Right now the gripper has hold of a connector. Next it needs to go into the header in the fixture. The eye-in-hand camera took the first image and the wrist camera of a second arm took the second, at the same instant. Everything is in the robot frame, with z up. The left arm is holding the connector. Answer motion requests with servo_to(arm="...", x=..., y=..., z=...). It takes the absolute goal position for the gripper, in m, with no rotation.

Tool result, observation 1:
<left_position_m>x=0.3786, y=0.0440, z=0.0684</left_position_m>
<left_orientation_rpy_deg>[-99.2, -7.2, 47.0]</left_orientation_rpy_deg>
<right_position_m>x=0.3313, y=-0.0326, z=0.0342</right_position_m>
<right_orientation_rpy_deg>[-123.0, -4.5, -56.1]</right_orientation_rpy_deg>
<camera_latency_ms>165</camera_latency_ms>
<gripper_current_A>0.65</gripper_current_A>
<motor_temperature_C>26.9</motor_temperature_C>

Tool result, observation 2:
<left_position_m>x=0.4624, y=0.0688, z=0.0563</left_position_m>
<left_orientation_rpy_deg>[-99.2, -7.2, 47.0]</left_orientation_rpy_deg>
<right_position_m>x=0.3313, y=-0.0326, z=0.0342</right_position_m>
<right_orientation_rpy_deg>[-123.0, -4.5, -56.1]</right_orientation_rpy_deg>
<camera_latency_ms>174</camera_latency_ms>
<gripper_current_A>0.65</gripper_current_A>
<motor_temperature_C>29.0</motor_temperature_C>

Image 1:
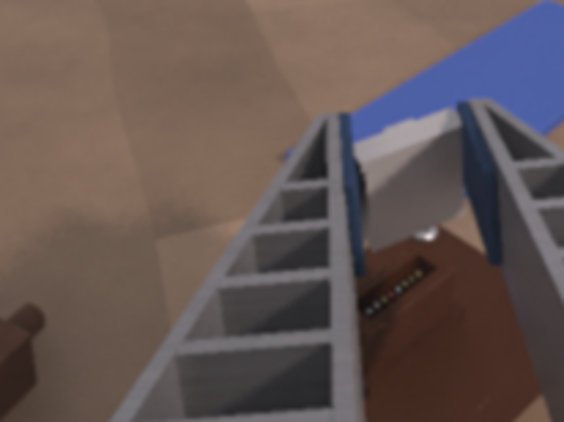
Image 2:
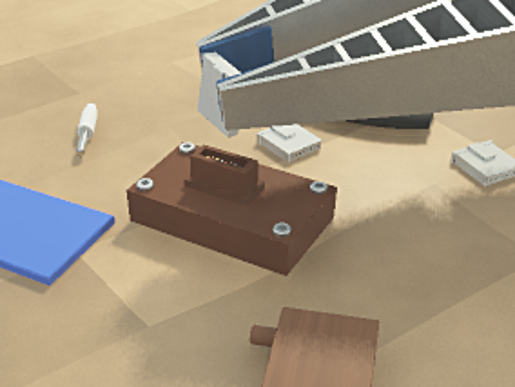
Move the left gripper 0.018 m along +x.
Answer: servo_to(arm="left", x=0.4804, y=0.0688, z=0.0563)
